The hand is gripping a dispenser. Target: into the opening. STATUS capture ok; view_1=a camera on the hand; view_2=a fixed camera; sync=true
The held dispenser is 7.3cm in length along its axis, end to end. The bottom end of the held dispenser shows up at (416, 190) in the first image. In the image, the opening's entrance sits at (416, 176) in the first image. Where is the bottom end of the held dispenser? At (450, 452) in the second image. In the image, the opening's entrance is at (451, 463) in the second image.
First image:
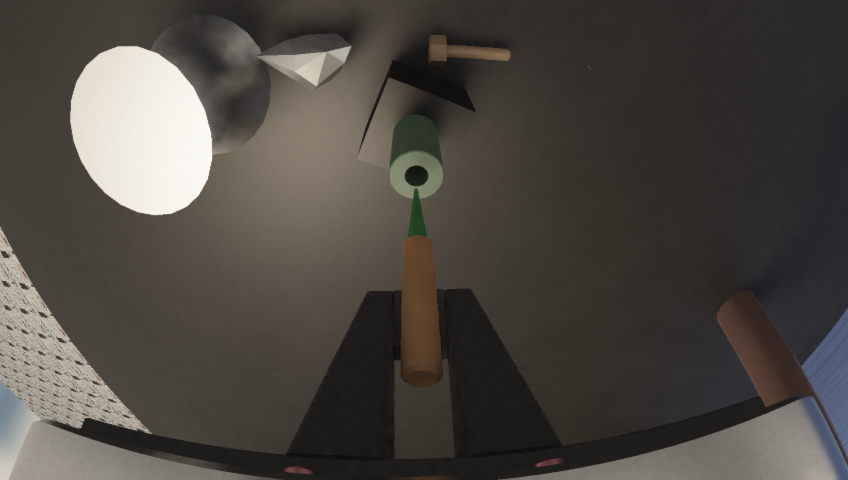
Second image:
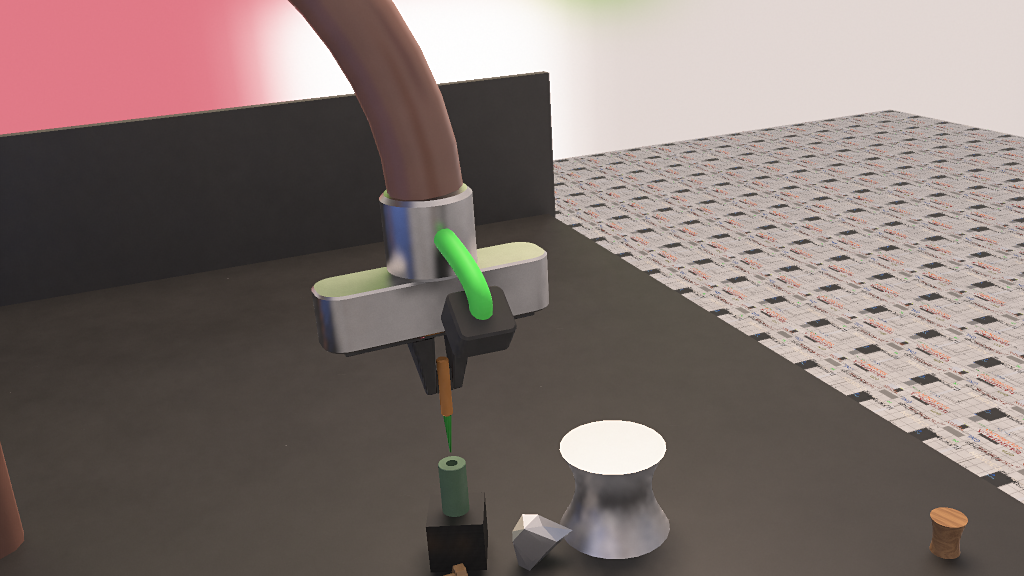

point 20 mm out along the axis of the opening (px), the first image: (417, 206)
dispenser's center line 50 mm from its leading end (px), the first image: (419, 296)
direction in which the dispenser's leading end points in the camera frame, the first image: [-0.03, -0.60, 0.80]
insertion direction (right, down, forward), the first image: [-0.03, -0.60, 0.80]
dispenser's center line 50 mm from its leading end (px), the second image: (444, 388)
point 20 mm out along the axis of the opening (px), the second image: (449, 438)
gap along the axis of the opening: 8.4 mm
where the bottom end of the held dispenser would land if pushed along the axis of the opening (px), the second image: (451, 462)
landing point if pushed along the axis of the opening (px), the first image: (415, 178)
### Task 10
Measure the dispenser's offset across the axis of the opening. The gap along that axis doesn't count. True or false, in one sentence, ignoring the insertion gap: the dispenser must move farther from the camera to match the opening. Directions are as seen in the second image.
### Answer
False, it must not move farther from the camera.
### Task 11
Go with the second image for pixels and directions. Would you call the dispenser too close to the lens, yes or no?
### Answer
No
